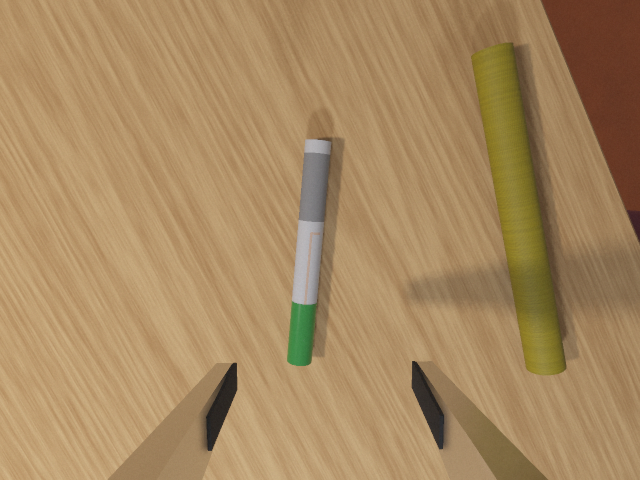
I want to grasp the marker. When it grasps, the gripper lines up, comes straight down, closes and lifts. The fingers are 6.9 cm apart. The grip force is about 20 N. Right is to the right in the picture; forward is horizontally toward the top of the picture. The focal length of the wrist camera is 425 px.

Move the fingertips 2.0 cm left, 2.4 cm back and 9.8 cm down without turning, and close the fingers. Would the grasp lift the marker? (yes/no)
no

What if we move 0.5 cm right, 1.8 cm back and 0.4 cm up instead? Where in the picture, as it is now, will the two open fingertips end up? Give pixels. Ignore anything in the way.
(248, 424) and (424, 422)

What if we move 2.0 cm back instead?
(238, 423) and (410, 421)
